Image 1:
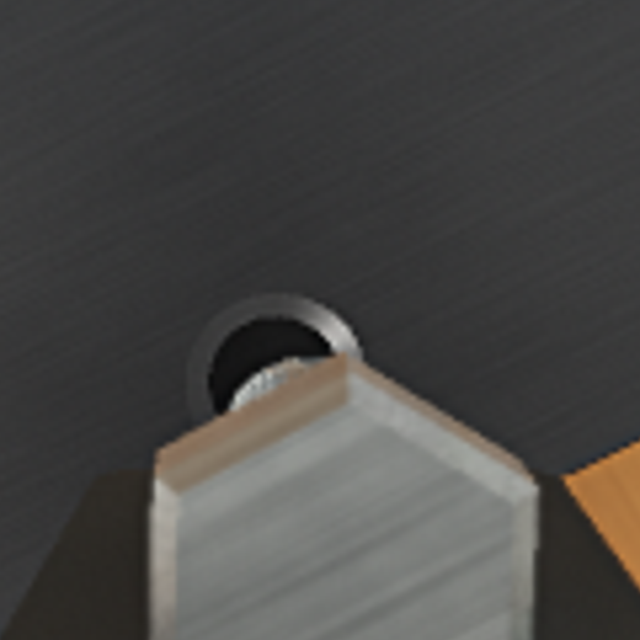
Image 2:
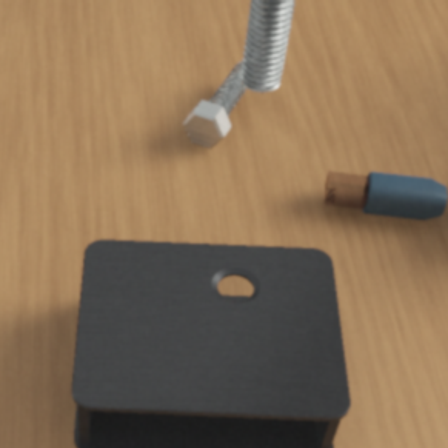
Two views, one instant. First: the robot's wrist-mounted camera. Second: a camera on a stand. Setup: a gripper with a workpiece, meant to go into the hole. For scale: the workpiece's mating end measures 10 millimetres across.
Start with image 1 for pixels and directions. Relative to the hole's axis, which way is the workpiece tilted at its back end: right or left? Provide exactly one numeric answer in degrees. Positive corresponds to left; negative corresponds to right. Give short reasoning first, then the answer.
Tip at [310, 441]
30 mm back along its center line: [329, 533]
If it were straight, that would be at [329, 533]
The difference has a component of 0.0 px left
At about 21.91 px/mm, that's 0.0 / 21.91 = 0.0 mm
Its back end leans asin(0.0 / 30) = 0° that way
Answer: 0

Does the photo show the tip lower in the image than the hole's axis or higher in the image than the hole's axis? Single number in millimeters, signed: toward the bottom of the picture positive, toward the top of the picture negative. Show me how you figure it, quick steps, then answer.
Tip at [310, 441], hole at [275, 384]
Gap along the axis ≈ 79.4 mm
Pushed straight in, it lands at [281, 308]
Its miss has a component of 75.6 px toward the top of the picture
Scale that way ≈ 11.87 px/mm
Offset = 75.6 / 11.87 = 6.4 mm
Answer: -6.4

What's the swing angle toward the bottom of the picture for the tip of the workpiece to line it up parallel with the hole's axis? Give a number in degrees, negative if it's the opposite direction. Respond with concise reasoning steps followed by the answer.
Tip at [310, 441]
30 mm back along its center line: [329, 533]
If it were straight, that would be at [329, 533]
The difference has a component of 0.0 px toward the top of the picture
At about 21.59 px/mm, that's 0.0 / 21.59 = 0.0 mm
Its back end leans asin(0.0 / 30) = 0° that way
Answer: 0
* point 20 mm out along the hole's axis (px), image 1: [280, 415]
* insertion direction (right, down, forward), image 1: [0.00, -0.21, 0.98]
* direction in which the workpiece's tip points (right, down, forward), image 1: [0.00, -0.21, 0.98]
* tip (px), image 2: [260, 81]
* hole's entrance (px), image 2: [236, 285]
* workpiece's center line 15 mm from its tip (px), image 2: [268, 25]
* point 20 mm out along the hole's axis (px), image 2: [243, 239]
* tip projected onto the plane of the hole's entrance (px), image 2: [226, 297]

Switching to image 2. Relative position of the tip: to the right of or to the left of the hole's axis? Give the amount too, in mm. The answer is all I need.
left, 2.4 mm

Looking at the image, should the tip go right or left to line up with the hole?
right

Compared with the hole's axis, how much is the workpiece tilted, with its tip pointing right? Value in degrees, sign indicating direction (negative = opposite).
0
